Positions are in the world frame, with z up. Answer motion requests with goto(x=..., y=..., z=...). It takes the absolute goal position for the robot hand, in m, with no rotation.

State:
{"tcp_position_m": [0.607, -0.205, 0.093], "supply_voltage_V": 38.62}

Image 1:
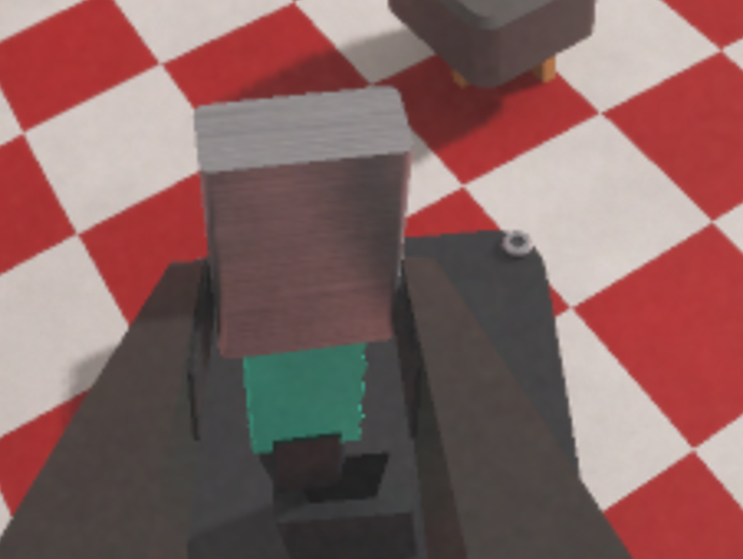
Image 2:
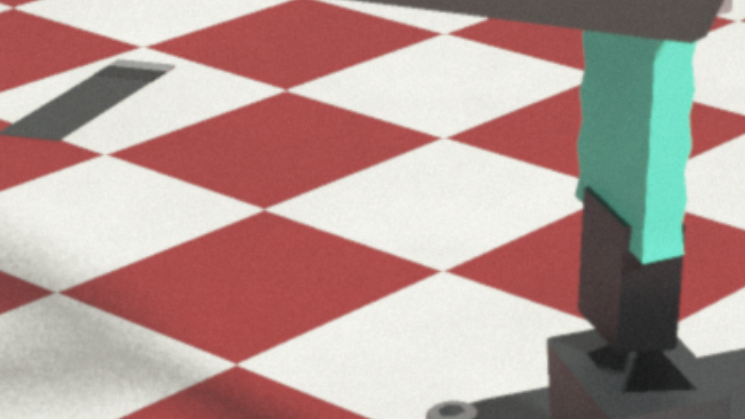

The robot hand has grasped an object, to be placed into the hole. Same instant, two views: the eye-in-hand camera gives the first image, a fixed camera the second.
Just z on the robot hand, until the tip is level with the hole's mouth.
goto(x=0.607, y=-0.205, z=0.091)

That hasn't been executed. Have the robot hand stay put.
goto(x=0.607, y=-0.205, z=0.093)
